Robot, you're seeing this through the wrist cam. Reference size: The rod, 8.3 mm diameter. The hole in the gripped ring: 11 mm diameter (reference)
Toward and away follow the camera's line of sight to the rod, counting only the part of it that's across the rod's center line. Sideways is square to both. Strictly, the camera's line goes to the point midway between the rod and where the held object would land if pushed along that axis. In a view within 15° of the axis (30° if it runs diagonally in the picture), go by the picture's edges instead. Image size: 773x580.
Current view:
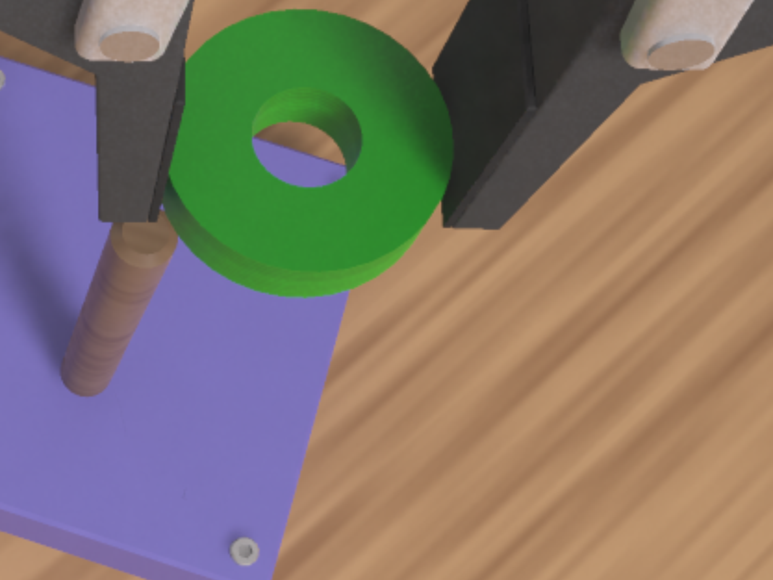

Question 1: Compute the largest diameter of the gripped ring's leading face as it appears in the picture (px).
279 px
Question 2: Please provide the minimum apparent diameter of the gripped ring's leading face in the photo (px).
249 px
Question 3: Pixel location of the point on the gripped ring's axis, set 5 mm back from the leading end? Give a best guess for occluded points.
[302, 147]
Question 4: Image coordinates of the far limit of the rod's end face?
[156, 212]
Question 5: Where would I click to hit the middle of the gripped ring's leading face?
[293, 169]
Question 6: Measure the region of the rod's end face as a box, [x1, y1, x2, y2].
[122, 209, 169, 254]
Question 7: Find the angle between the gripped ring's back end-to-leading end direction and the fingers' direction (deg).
0°
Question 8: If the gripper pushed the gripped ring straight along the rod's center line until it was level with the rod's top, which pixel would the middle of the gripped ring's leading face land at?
[241, 252]
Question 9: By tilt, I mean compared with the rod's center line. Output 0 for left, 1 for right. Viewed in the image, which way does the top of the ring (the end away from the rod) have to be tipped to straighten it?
1
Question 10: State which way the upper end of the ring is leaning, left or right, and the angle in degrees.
Left, 4 degrees
